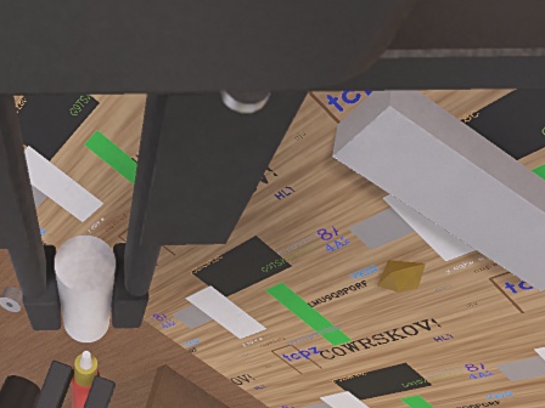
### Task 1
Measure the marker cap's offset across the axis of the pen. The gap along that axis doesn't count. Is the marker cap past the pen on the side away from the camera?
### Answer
Yes
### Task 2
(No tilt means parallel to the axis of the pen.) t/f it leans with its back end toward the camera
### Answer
true
